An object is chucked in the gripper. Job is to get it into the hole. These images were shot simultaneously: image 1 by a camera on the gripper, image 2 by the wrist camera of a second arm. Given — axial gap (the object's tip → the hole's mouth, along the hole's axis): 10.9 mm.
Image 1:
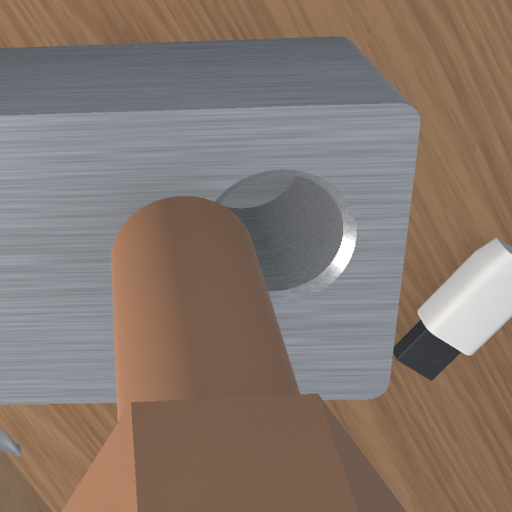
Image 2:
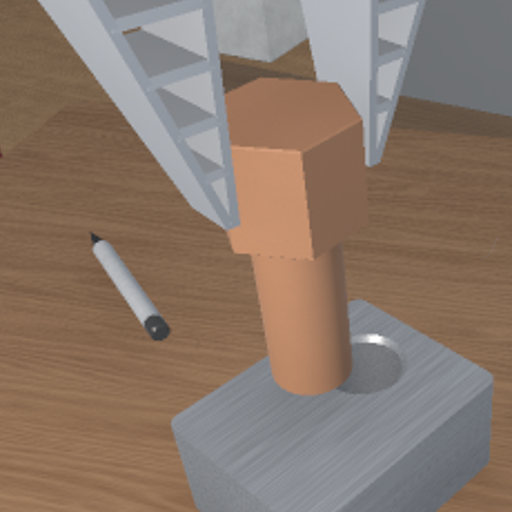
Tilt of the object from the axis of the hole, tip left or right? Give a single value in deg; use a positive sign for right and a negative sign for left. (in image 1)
1

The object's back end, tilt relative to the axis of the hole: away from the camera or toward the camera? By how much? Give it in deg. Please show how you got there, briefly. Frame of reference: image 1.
If it were straight, the object would be seen about 32° from end-on
It's seen about 34° from end-on
Its back end leans 34 - 32 = 2° away from the camera, so its tip points toward the camera
Final answer: away, 2°

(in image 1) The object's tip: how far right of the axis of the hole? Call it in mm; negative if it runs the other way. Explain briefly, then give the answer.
Tip at (182, 258), hole at (277, 239)
Gap along the axis ≈ 10.9 mm
Pushed straight in, it lands at (176, 229)
Its miss has a component of 93.9 px left
Scale that way ≈ 5.07 px/mm
Offset = 93.9 / 5.07 = 18.5 mm
Final answer: -18.5

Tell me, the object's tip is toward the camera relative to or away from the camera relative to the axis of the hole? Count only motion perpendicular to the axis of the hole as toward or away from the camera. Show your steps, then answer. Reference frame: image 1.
Image 1: tip at (182, 258), hole at (277, 239)
Image 2: tip at (312, 366), hole at (363, 363)
Let g be the gap along the axis, d the offset away from image 1's camera, and s the offset to the right in image 1
s ≈ -18.5 mm
In image 1 it looks -2.7 mm out along the axis: 0.54 g + 0.84 d + 0.08 s = -2.7
In image 2 it looks 0.5 mm out along the axis: 0.74 g - 0.36 d + 0.57 s = 0.5
Solving: g = 10.8 mm, d = -8.4 mm
Final answer: toward
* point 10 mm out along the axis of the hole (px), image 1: (288, 266)
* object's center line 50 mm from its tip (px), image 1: (217, 460)
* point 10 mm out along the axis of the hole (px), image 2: (361, 341)
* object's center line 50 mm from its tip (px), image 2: (296, 242)
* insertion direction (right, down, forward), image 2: [0.02, 0.76, 0.65]
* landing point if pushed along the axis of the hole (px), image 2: (315, 389)

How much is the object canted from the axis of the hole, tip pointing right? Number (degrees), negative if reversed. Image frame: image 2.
0

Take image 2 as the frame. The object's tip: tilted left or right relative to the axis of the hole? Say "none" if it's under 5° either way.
none
